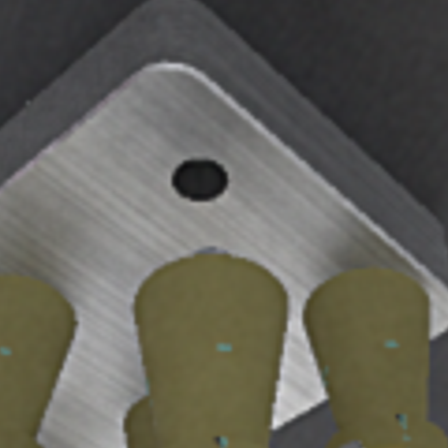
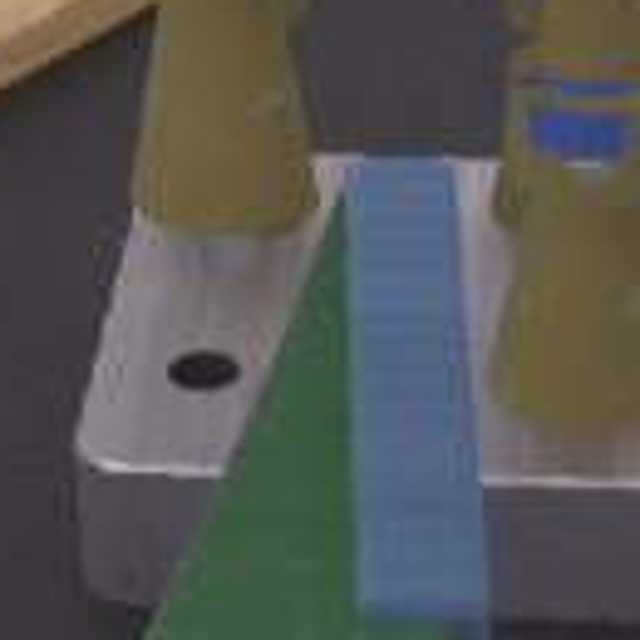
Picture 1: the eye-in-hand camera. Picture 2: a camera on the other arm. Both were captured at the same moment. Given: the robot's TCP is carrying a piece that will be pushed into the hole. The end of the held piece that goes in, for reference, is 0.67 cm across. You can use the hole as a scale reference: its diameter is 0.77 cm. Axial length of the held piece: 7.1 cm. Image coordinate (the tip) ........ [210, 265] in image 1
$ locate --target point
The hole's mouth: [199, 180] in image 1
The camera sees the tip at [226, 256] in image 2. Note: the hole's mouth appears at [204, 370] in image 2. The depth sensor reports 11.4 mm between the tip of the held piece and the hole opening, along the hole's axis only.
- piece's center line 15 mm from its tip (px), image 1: [212, 353]
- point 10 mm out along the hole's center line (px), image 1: [199, 230]
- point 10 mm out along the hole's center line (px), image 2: [201, 289]
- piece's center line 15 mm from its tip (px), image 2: [222, 128]
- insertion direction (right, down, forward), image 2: [0.00, 0.89, 0.45]
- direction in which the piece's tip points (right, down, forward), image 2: [0.00, 0.90, 0.44]
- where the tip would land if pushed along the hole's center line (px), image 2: [229, 348]
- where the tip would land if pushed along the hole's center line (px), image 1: [211, 207]
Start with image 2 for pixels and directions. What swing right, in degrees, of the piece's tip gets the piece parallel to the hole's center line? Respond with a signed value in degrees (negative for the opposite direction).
0
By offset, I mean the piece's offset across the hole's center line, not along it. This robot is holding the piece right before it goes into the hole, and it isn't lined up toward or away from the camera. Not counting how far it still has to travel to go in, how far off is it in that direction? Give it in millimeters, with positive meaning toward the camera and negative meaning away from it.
-4 mm
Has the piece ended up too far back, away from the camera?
Yes
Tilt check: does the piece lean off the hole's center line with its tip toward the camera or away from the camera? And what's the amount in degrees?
1 degree toward
